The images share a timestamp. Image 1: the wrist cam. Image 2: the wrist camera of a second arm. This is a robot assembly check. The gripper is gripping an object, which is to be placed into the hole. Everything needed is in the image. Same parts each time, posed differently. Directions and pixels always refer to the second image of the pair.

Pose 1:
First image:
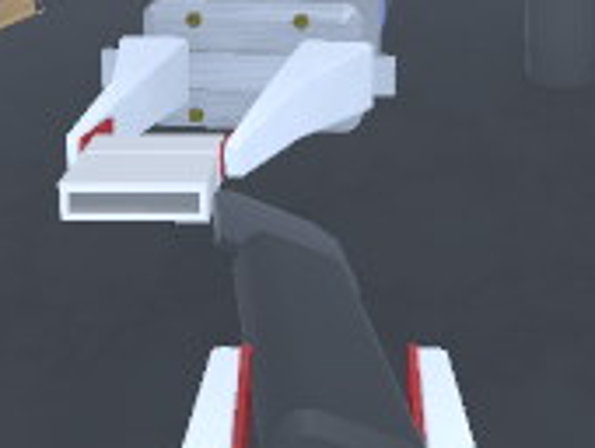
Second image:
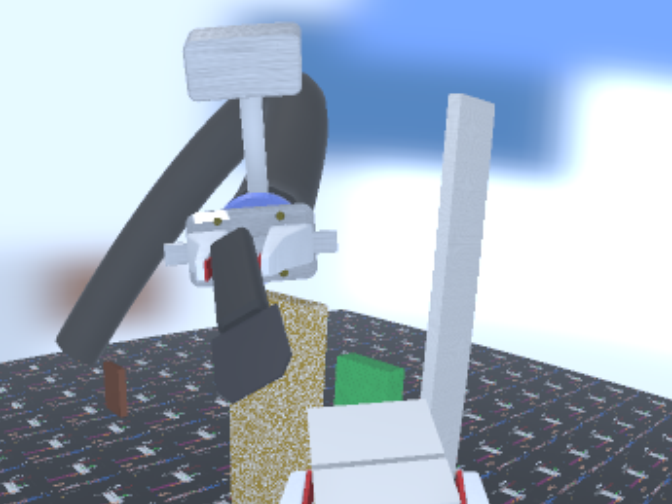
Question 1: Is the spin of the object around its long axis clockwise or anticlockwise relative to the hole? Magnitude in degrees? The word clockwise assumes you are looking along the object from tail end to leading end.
Clockwise, 24 degrees

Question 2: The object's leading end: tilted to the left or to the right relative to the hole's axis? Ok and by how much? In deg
Right, 7 degrees

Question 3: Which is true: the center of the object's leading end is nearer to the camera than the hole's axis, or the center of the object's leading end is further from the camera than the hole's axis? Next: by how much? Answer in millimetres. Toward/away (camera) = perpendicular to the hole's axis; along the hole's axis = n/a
Nearer, 3 mm

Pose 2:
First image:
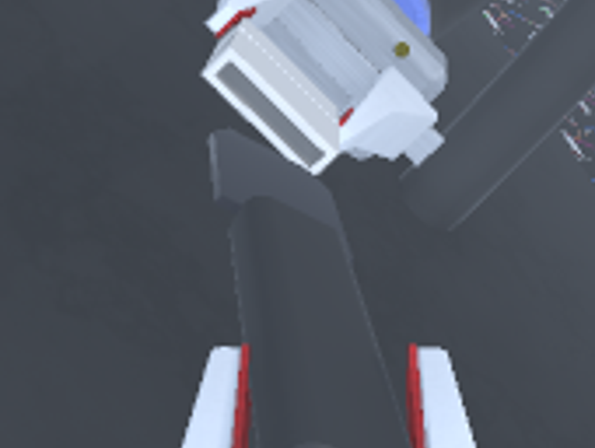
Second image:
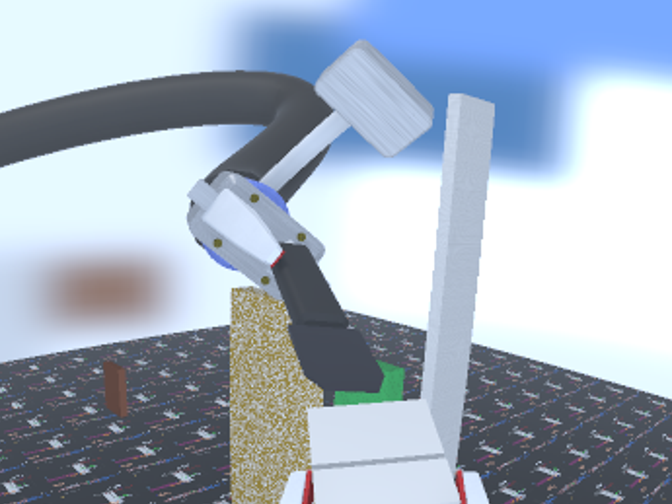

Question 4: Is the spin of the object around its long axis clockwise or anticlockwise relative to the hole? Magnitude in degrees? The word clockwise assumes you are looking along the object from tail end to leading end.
Anticlockwise, 14 degrees

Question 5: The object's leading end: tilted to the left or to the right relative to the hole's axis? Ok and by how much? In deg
Right, 9 degrees

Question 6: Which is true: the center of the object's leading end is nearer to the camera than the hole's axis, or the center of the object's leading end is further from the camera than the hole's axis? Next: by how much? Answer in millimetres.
Further, 2 mm

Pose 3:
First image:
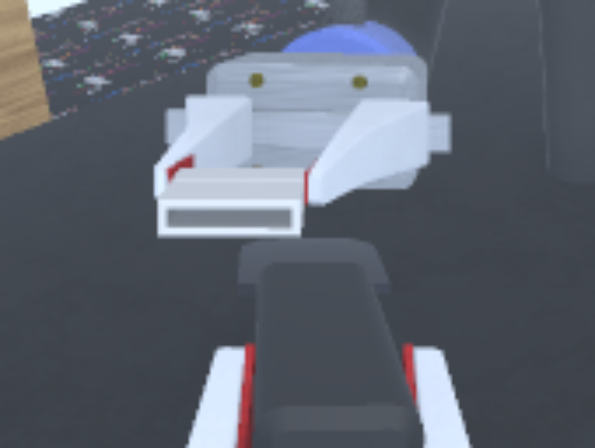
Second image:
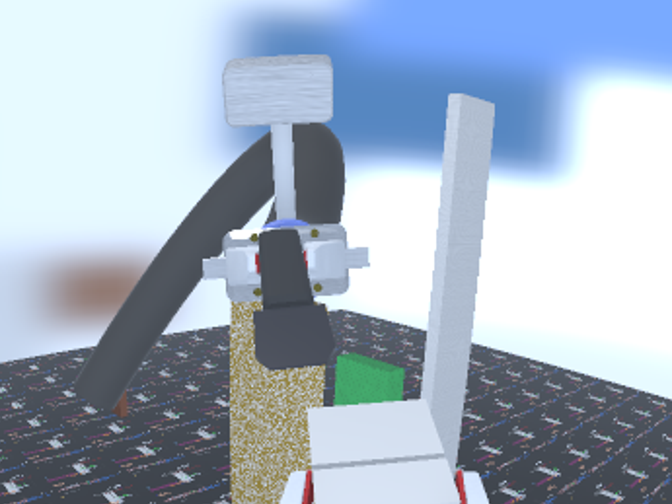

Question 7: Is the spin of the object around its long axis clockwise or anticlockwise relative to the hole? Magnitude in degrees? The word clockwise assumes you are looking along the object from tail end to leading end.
0 degrees

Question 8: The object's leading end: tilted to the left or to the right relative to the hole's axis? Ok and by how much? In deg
Right, 3 degrees

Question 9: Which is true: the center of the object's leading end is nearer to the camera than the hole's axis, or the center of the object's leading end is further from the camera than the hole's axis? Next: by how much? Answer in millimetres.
Nearer, 2 mm

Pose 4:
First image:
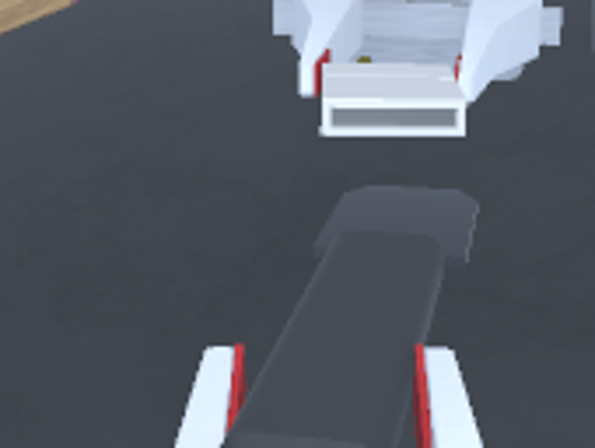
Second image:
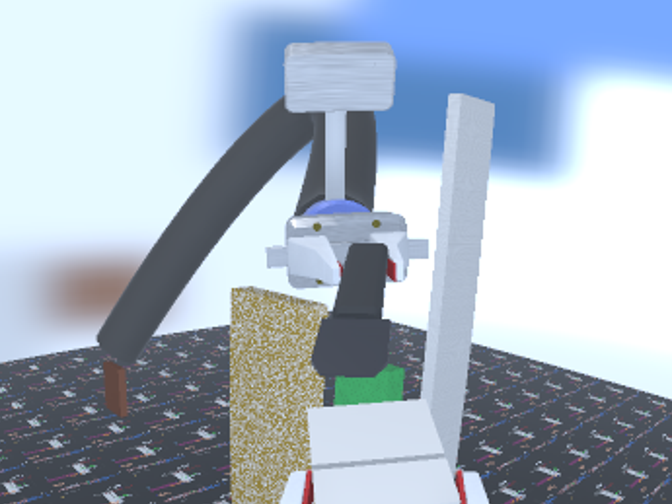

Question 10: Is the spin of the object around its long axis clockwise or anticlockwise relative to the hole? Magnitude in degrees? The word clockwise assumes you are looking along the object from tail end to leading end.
0 degrees

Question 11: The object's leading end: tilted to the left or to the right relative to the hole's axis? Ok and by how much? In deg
Left, 10 degrees

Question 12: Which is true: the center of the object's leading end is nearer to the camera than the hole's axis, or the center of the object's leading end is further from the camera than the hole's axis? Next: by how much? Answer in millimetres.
Further, 6 mm

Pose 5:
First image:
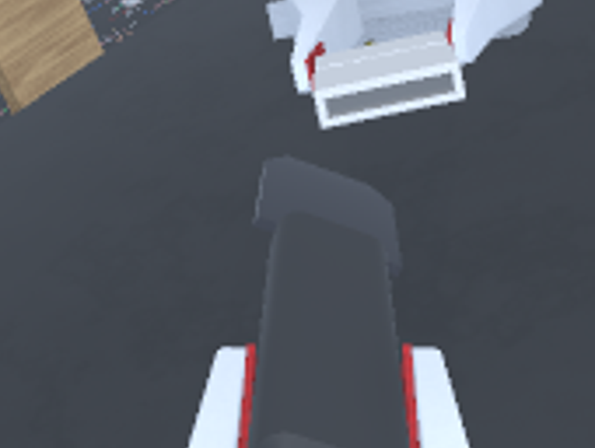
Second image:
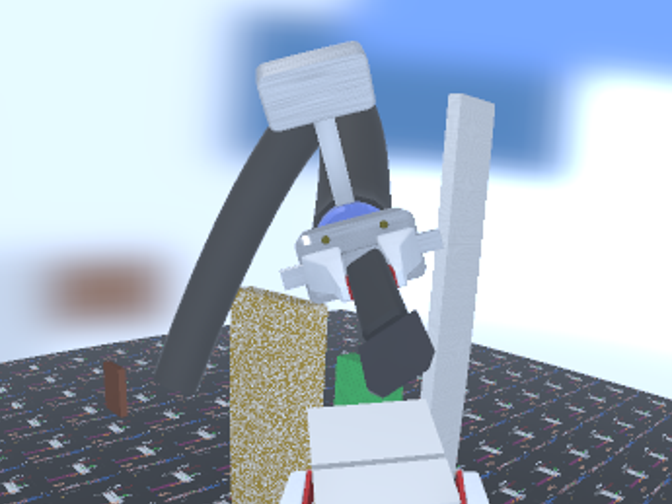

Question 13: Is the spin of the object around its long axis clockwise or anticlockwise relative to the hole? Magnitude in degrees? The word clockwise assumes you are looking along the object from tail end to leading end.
Clockwise, 33 degrees

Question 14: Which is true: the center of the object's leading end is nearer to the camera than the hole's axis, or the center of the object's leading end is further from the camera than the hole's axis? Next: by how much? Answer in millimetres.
Further, 10 mm
